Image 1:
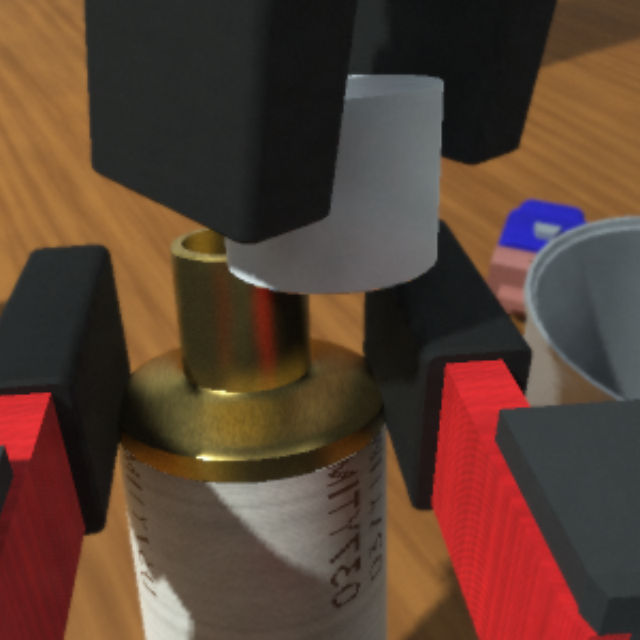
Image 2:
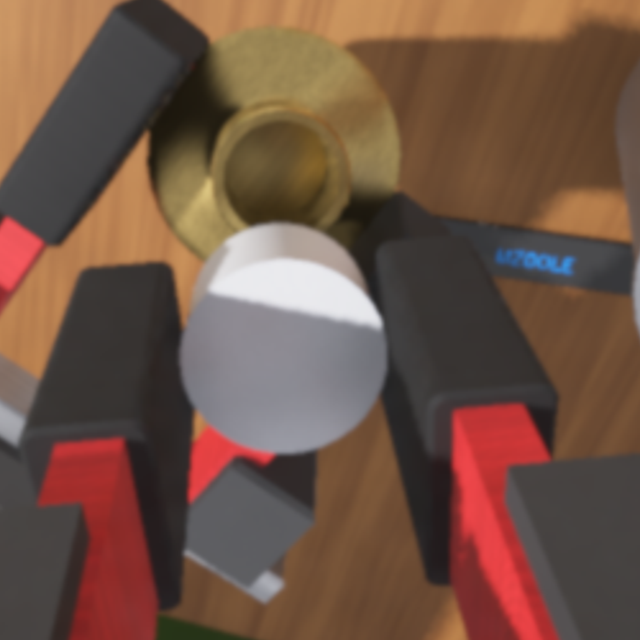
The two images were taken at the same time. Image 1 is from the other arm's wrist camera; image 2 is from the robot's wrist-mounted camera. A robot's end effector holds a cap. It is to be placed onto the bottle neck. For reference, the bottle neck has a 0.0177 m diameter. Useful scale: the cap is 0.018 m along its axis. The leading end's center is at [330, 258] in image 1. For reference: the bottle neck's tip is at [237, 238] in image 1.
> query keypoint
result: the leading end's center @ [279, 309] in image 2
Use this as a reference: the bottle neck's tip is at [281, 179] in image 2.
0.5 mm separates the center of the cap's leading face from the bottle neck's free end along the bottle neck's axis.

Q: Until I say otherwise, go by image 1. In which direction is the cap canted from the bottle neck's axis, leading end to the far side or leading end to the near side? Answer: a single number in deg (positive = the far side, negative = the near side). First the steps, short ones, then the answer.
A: If it were straight, the cap would be seen about 74° from end-on
It's seen about 71° from end-on
Its tail end leans 74 - 71 = 3° to the near side, so its leading end points to the far side
Final answer: +3
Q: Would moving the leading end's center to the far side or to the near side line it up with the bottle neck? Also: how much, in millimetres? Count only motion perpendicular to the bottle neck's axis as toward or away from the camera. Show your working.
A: Leading end at [330, 258], bottle neck at [237, 238]
Gap along the axis ≈ 0.5 mm
Pushed straight on, it lands at [330, 262]
Its miss has a component of 28.8 px to the near side
Scale that way ≈ 2.26 px/mm
Offset = 28.8 / 2.26 = 12.7 mm
Final answer: far side, 12.7 mm
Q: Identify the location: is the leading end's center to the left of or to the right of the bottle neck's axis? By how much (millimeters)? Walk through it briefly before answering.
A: Leading end at [330, 258], bottle neck at [237, 238]
Gap along the axis ≈ 0.5 mm
Pushed straight on, it lands at [330, 262]
Its miss has a component of 90.5 px right
Scale that way ≈ 8.39 px/mm
Offset = 90.5 / 8.39 = 10.8 mm
Final answer: right, 10.8 mm
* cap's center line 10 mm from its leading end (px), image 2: [281, 335]
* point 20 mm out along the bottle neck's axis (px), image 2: [291, 206]
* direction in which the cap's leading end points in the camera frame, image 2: [-0.04, -0.33, 0.94]
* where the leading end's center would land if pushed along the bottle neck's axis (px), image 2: [279, 308]
